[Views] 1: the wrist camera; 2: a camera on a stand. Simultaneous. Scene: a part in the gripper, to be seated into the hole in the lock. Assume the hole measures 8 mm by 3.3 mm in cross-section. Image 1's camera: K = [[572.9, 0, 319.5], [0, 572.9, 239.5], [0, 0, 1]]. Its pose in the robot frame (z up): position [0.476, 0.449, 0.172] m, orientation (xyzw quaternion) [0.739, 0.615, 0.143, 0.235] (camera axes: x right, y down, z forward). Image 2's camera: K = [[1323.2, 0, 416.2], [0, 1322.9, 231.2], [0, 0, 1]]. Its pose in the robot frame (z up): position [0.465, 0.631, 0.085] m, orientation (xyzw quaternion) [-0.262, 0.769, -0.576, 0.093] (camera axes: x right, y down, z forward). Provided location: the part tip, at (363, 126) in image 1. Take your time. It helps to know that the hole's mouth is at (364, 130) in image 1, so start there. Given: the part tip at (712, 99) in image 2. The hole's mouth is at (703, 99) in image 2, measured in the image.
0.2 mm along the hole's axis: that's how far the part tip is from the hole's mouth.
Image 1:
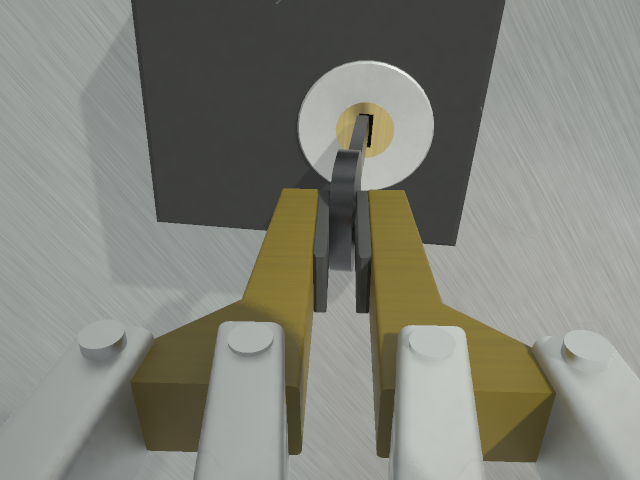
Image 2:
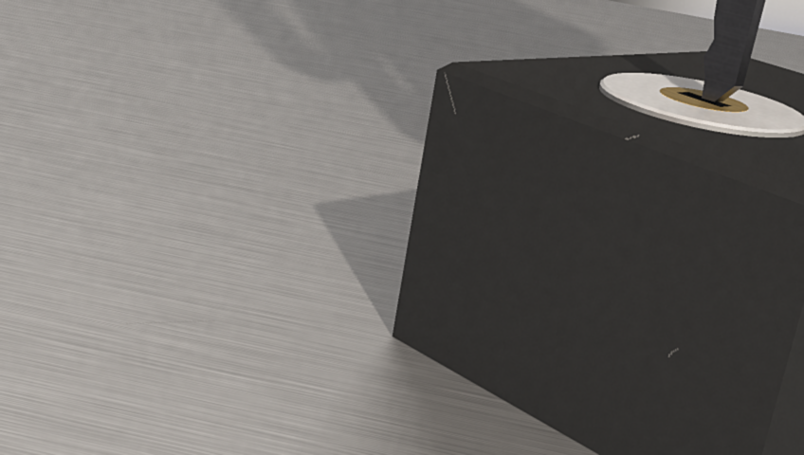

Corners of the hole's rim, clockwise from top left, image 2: (675, 92), (688, 91), (732, 106), (720, 107)
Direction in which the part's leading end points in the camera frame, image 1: [0.14, -0.53, 0.84]
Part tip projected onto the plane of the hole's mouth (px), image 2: (711, 101)
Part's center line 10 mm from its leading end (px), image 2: (729, 33)
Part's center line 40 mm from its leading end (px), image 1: (345, 213)
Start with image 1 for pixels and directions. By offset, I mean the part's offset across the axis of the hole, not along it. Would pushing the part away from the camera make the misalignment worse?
No
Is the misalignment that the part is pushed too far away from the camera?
No
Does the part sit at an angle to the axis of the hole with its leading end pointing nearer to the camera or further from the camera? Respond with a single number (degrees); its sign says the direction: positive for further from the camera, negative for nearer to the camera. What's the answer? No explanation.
-1
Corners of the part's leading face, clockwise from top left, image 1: (357, 121), (369, 122), (368, 131), (357, 130)
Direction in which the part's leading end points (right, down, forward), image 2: [-0.19, 0.95, 0.27]
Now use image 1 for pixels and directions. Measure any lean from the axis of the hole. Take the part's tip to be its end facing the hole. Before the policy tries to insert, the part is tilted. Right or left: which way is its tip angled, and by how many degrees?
Right, 3 degrees
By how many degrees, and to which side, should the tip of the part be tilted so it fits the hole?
3° to the left
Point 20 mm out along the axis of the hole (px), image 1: (363, 167)
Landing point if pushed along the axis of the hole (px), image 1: (363, 126)
